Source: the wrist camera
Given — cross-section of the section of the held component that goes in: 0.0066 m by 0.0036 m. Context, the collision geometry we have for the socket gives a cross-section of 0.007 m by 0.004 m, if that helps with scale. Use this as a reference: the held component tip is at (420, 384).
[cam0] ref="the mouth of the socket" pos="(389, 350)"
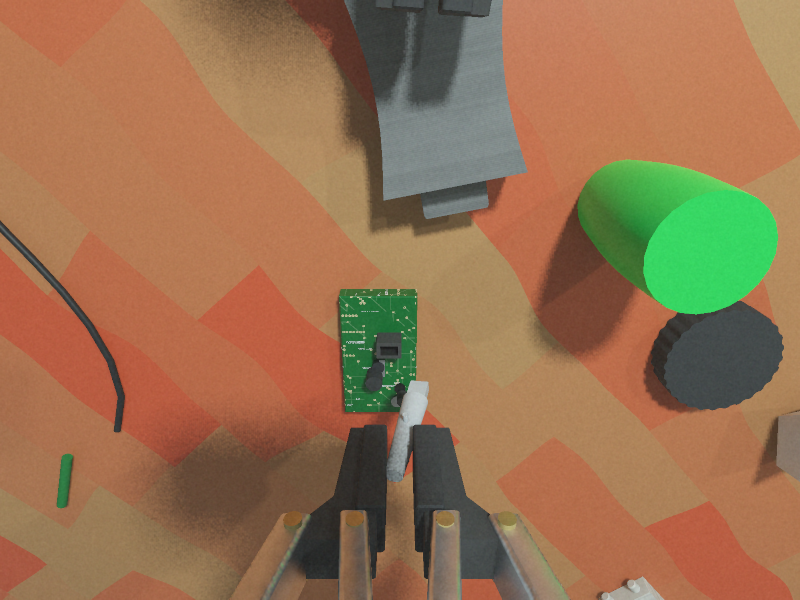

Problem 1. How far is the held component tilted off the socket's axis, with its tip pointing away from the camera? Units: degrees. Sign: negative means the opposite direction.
-11

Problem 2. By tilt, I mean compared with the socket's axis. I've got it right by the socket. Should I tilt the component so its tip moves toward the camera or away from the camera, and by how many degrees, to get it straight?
Tip away from the camera, 11°

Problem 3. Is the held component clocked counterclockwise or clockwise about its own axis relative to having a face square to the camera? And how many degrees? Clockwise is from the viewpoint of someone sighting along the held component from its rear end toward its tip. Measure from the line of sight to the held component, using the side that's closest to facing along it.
Counterclockwise, 17°

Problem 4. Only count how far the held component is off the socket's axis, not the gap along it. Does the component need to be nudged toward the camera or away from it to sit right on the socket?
Toward it

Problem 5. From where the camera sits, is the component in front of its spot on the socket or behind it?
behind

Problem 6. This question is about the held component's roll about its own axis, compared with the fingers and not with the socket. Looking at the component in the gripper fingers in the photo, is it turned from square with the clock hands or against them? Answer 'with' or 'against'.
against

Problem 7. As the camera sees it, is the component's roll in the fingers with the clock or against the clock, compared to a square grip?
against the clock

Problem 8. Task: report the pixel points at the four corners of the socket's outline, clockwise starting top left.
(380, 346), (397, 346), (397, 355), (380, 355)

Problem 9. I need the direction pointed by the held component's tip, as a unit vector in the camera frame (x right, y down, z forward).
[0.23, -0.56, 0.79]

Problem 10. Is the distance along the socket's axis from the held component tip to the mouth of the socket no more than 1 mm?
No

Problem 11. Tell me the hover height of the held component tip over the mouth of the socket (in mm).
20.7 mm

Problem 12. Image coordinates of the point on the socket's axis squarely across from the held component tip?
(387, 379)

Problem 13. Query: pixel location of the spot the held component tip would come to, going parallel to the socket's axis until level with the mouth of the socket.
(418, 355)

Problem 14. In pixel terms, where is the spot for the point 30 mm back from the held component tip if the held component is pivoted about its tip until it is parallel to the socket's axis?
(423, 439)
